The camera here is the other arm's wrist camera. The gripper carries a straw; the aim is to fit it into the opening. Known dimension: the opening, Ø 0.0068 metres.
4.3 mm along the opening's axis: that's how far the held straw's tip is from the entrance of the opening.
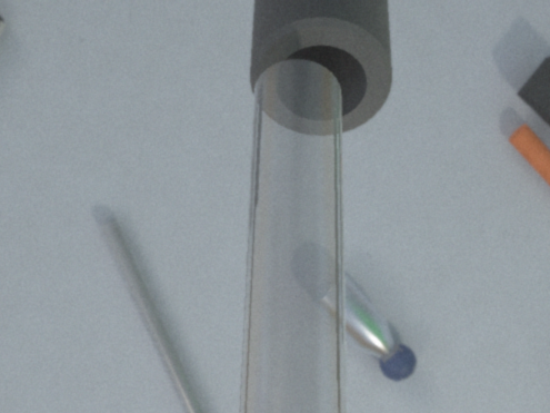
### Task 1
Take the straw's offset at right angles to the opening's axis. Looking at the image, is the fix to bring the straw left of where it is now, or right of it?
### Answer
The fix is to bring it right.

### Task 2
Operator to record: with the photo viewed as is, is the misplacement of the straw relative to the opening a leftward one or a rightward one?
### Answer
Leftward

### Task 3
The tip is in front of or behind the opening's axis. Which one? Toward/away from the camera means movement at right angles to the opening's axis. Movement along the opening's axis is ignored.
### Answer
In front

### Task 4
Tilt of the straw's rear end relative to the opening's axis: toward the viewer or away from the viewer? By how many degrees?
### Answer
Away, 1.4°

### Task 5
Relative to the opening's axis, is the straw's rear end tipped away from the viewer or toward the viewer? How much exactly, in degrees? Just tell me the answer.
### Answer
Away, 1.4°
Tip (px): [297, 95]
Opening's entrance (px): [321, 84]
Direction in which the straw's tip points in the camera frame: [0.00, -0.90, 0.44]
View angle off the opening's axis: 40.3°
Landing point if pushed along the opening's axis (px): [298, 53]
